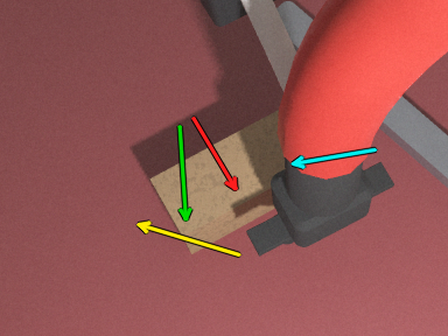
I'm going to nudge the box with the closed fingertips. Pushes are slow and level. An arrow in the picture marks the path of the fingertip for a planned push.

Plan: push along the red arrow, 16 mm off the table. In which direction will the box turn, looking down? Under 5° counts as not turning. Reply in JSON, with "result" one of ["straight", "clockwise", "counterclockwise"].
{"result": "straight"}
